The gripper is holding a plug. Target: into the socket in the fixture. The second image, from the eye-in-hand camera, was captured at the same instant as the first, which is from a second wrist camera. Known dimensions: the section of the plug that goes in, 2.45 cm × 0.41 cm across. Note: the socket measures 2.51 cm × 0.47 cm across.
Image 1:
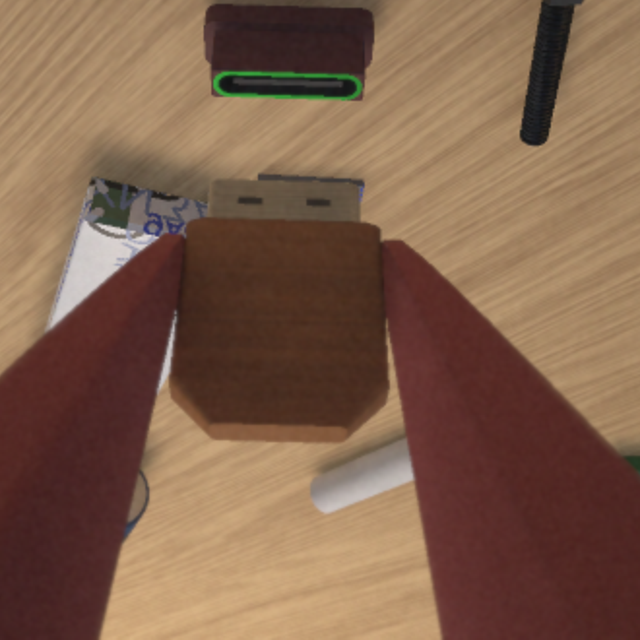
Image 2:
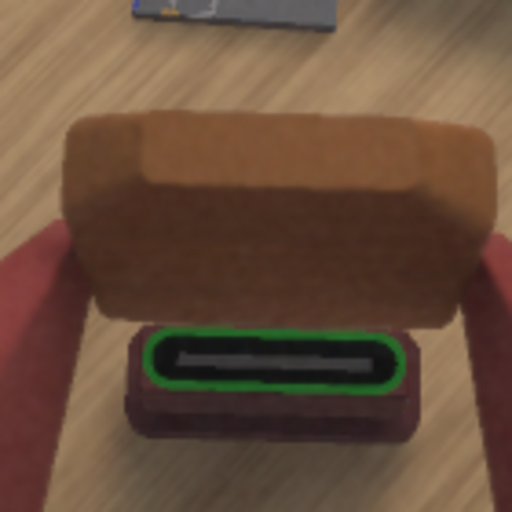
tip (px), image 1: (284, 188)
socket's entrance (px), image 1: (287, 85)
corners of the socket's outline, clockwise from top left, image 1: (218, 74), (356, 78), (354, 97), (219, 93)
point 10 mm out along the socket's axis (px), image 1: (286, 126)
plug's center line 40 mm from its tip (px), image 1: (278, 414)
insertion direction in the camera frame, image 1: [0.02, -0.76, 0.65]
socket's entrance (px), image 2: (274, 360)
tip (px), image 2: (276, 304)
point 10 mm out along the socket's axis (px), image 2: (275, 338)
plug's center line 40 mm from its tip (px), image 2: (280, 162)
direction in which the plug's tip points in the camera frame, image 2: [-0.02, 0.34, 0.94]
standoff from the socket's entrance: 24 mm
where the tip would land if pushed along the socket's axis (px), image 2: (274, 361)
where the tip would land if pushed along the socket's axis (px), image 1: (287, 85)
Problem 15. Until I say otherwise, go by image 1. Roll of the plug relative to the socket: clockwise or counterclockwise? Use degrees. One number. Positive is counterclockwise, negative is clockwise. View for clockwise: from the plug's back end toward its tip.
0
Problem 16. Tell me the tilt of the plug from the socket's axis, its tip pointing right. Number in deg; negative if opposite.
0
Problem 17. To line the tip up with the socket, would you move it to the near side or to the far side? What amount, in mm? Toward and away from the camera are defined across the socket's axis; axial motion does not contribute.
0 mm
